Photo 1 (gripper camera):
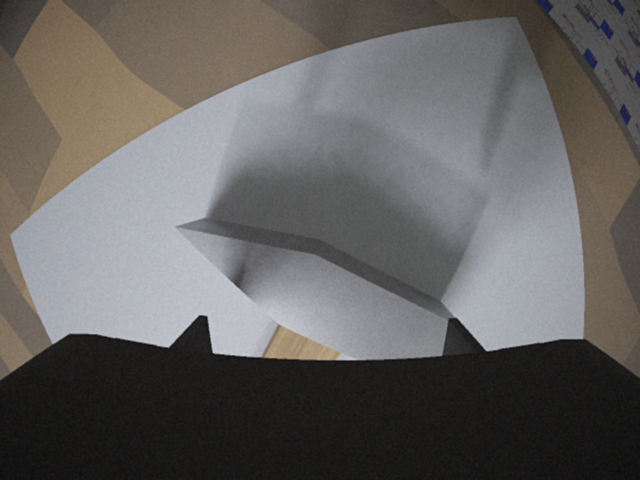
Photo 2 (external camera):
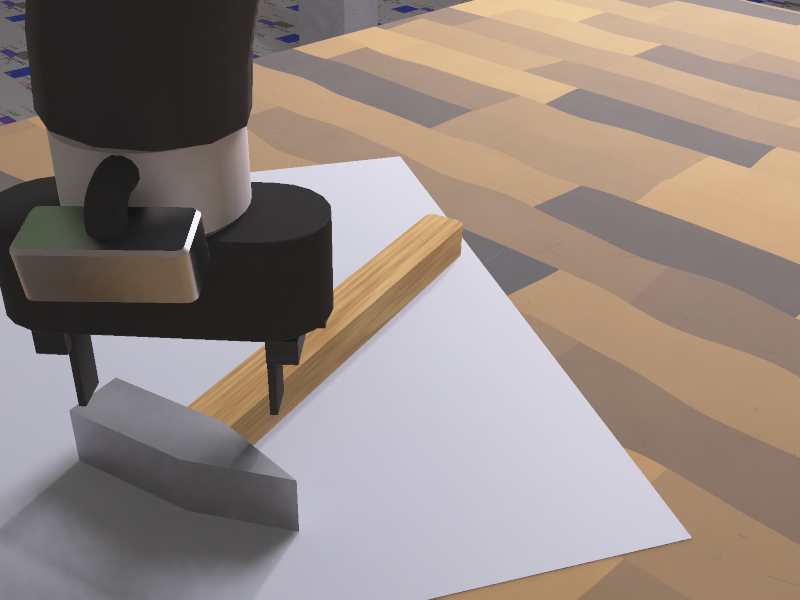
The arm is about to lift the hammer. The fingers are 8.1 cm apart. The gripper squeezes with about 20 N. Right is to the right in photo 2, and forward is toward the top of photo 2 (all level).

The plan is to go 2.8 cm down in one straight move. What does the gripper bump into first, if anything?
The hammer
